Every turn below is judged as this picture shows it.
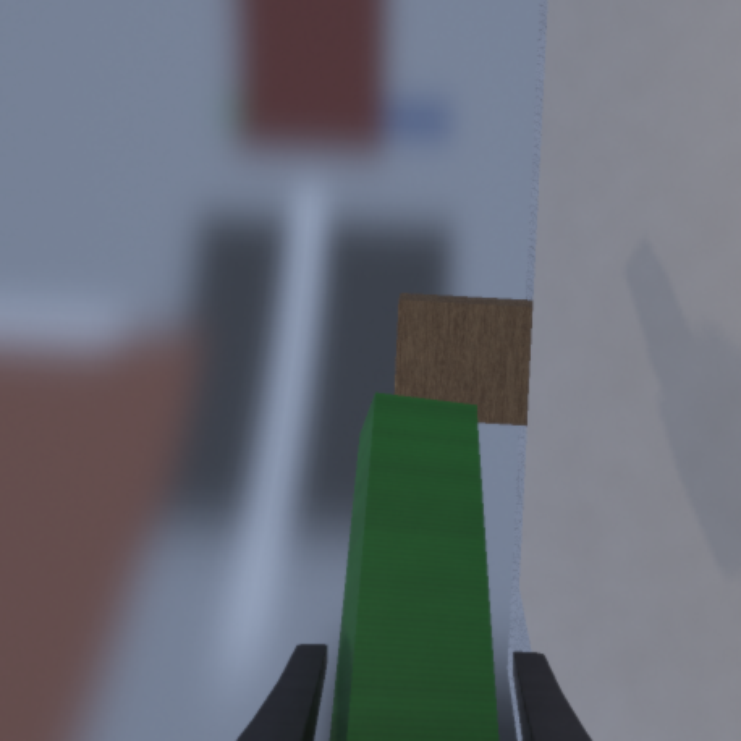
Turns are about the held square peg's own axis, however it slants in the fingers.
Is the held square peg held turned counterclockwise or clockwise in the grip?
clockwise

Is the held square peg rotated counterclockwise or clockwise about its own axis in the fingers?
clockwise
